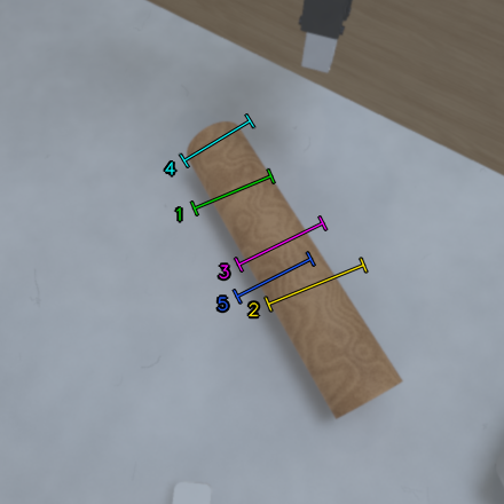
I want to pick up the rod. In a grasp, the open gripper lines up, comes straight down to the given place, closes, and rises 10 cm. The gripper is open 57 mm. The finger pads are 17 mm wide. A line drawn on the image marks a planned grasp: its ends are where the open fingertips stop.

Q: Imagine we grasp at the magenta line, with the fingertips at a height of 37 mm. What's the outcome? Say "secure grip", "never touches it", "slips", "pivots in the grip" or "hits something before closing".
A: slips
